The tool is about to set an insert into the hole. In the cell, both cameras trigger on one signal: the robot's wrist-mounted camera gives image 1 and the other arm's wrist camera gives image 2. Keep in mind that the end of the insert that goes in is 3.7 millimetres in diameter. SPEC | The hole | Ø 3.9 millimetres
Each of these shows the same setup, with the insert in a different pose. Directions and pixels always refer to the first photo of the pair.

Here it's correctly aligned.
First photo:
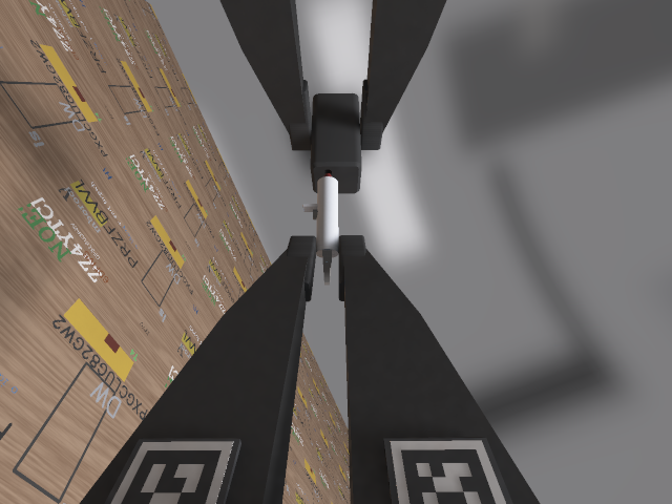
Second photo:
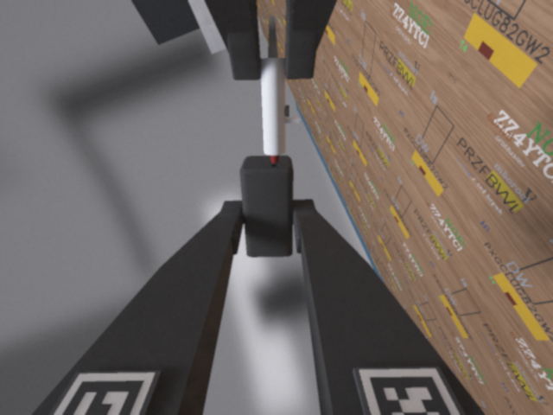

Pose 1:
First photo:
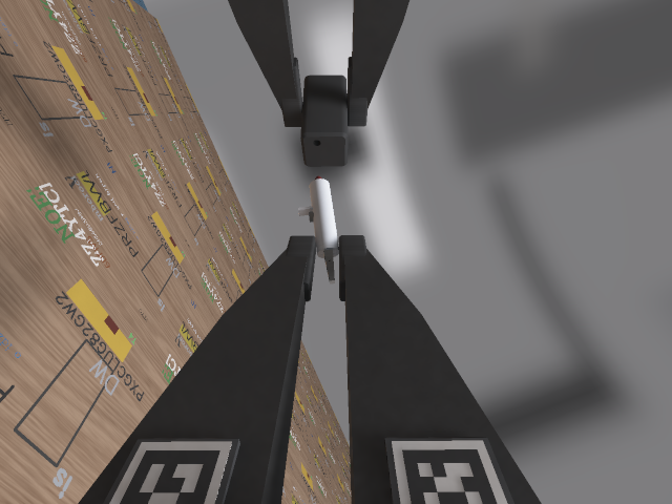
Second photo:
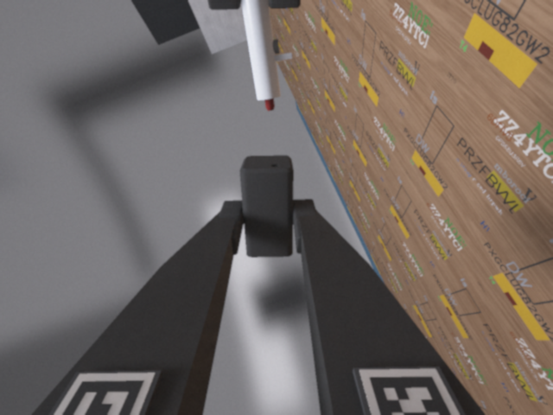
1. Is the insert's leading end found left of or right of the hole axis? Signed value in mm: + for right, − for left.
1
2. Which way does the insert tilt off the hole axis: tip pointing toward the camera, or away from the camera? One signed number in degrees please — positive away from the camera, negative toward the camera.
1
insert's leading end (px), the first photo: x=318, y=177
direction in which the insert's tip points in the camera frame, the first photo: [-0.13, -0.87, 0.47]
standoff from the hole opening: 23 mm

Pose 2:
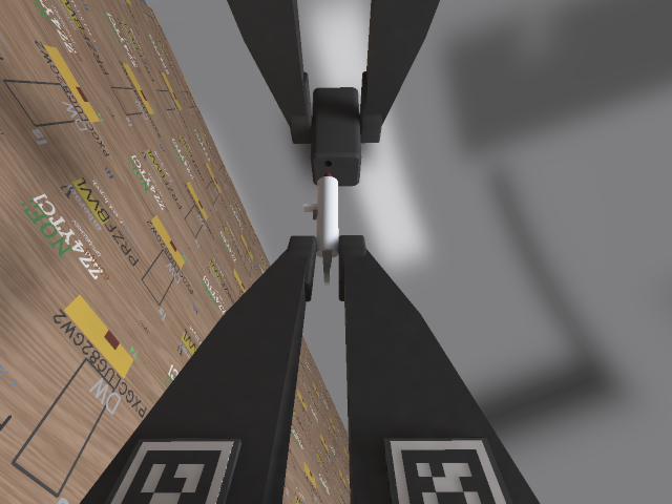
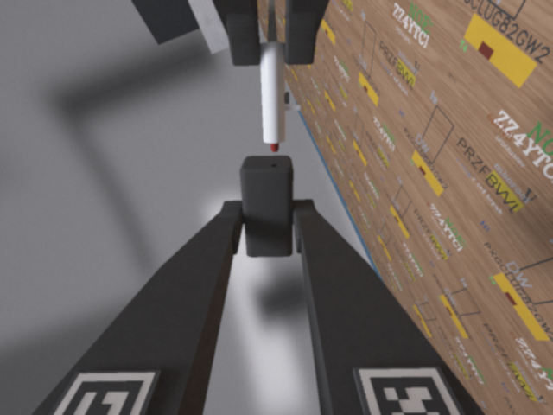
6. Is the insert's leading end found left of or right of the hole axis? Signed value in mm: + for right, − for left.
0
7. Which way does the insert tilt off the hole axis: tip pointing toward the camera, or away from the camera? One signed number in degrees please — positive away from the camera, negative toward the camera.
-1
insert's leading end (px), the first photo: x=327, y=174
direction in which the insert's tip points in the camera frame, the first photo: [0.00, -0.91, 0.42]
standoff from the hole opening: 6 mm

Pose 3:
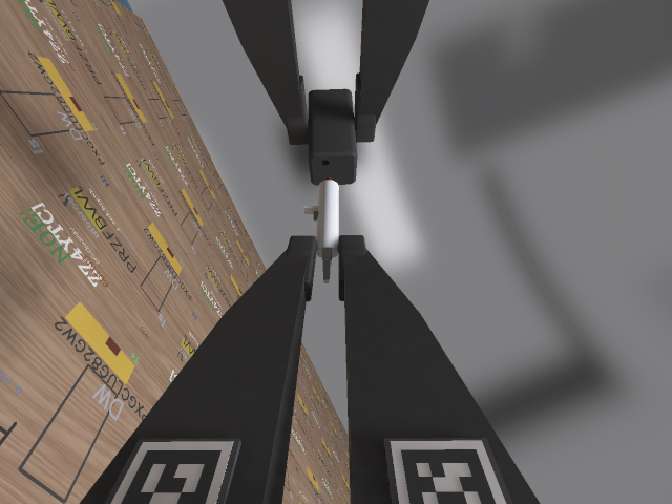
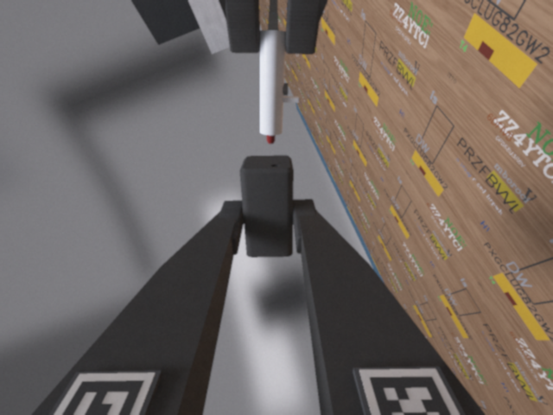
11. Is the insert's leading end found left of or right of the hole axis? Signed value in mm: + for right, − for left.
2
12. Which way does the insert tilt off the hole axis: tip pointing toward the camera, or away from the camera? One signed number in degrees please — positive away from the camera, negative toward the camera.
4
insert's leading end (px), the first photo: x=329, y=179
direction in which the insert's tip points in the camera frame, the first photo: [0.01, -0.86, 0.51]
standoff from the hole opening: 10 mm
